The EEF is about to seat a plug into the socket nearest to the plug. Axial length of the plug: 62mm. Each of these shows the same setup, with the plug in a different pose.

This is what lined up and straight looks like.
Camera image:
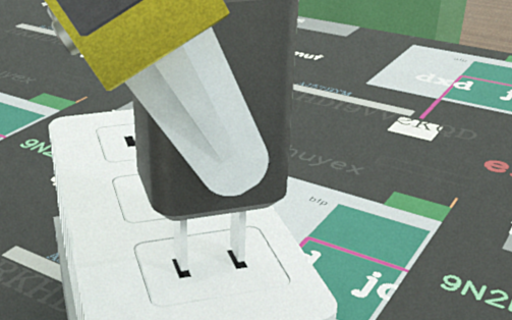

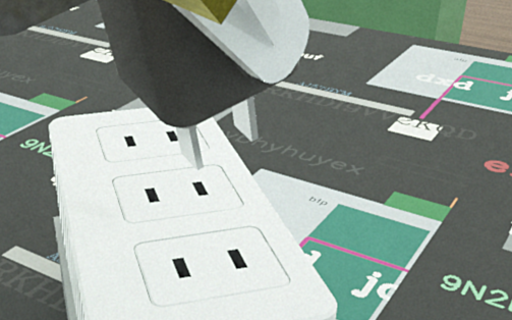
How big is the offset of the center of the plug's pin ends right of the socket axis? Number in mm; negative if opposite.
+2.1
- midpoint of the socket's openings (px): (209, 263)
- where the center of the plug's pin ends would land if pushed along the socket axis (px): (219, 265)
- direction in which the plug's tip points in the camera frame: [0.14, 0.67, 0.73]

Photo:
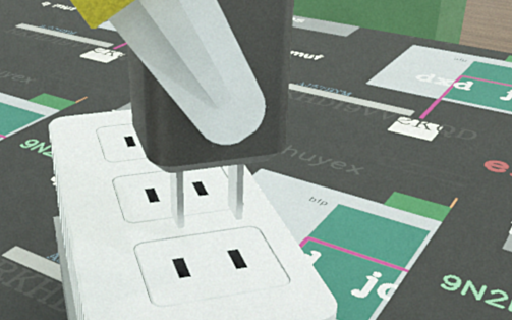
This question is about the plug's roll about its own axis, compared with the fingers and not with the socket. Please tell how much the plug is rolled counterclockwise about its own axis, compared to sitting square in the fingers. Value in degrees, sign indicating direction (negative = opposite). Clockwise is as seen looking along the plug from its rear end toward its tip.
0
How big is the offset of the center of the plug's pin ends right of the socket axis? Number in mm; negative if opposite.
-0.6
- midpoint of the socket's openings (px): (209, 263)
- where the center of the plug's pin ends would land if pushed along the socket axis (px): (206, 258)
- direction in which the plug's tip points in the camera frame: [0.00, 0.86, 0.51]

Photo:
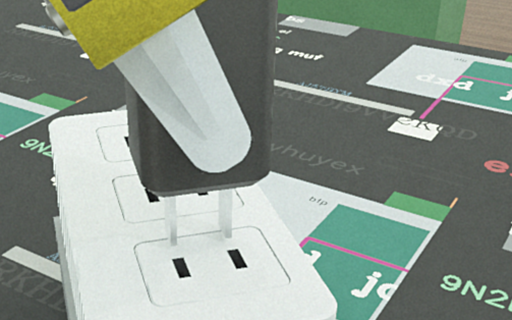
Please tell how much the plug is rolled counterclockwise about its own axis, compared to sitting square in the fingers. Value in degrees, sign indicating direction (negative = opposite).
-1
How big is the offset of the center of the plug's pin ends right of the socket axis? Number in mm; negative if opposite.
-2.5
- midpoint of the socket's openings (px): (209, 263)
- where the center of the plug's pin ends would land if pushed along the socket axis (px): (198, 239)
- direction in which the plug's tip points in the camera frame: [0.01, 0.86, 0.51]

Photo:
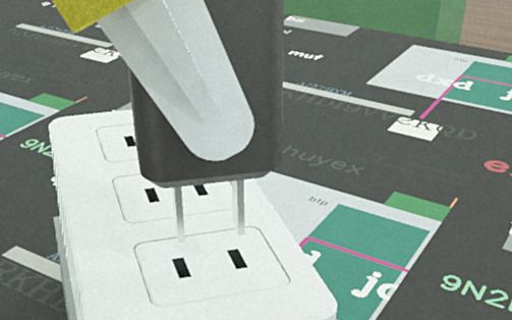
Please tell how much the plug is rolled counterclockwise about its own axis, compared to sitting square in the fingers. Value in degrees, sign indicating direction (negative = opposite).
0
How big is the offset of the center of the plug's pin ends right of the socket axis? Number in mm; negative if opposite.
0.0
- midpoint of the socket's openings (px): (209, 263)
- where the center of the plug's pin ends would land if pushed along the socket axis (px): (209, 263)
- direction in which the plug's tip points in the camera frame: [0.04, 0.86, 0.50]

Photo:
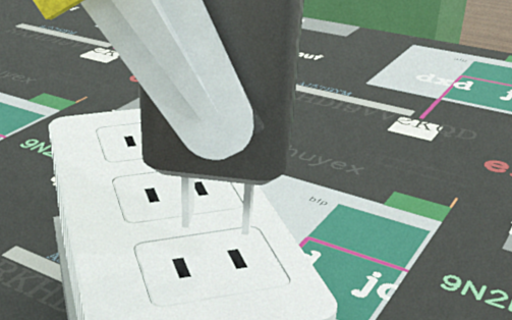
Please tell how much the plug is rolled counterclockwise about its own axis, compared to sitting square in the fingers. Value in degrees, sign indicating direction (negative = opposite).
-8
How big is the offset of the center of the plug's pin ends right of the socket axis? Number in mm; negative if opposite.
+1.6
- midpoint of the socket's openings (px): (209, 263)
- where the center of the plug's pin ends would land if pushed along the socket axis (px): (217, 262)
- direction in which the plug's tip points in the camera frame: [-0.01, 0.82, 0.57]

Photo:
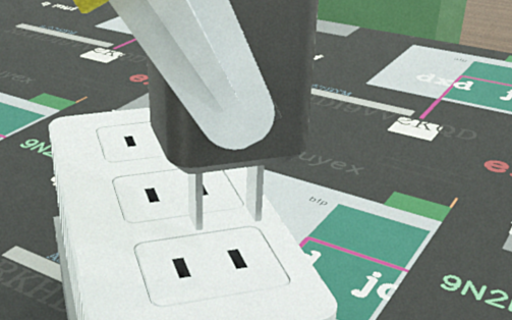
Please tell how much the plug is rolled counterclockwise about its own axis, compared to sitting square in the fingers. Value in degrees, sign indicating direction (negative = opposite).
+11
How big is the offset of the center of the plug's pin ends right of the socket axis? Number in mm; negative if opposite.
+3.2
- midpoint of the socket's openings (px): (209, 263)
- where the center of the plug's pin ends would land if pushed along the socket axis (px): (224, 264)
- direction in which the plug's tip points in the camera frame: [0.00, 0.86, 0.51]

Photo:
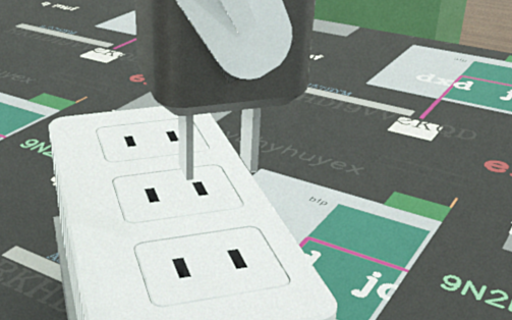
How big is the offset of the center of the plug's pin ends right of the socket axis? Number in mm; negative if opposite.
+1.7
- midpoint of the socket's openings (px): (209, 263)
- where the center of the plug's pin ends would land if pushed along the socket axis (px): (217, 275)
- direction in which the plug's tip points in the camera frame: [-0.01, 0.84, 0.54]
